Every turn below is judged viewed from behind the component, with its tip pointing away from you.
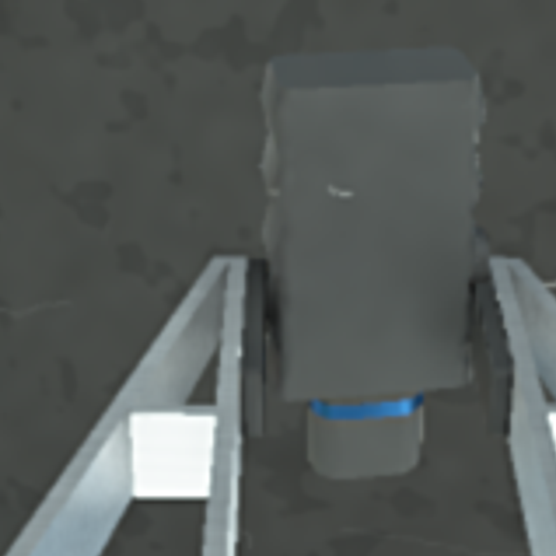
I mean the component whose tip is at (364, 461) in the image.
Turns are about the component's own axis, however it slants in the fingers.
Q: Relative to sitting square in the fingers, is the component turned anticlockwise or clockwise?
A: anticlockwise
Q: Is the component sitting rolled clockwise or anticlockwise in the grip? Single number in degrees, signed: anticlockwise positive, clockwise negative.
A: 9
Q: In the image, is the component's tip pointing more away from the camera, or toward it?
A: away
